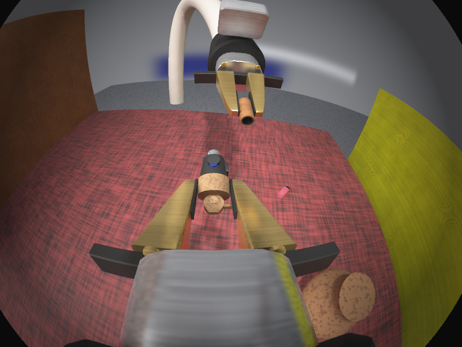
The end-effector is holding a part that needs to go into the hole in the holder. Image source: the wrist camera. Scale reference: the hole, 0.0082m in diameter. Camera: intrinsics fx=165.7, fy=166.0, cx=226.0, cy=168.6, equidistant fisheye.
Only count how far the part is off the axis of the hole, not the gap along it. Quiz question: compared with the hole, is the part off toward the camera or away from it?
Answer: Away from it
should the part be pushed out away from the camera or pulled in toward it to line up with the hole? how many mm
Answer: pulled in toward the camera, 4.8 mm
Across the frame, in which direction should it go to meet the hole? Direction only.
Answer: right
